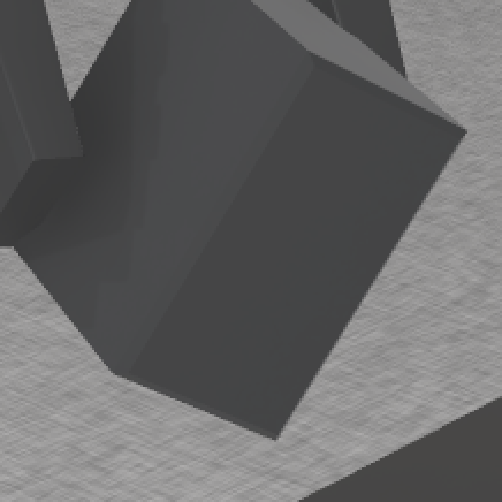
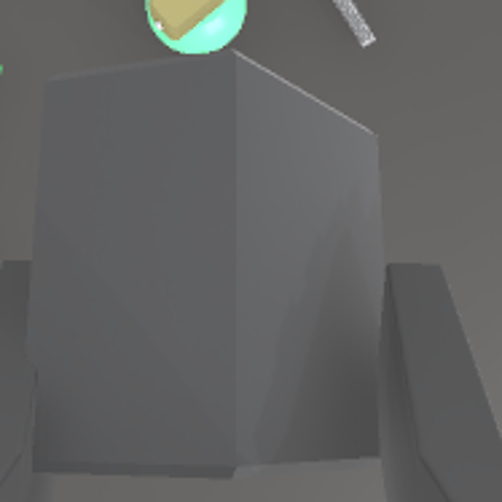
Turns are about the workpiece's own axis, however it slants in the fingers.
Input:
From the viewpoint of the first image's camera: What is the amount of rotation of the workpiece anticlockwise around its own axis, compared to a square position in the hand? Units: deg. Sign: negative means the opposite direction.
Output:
-27
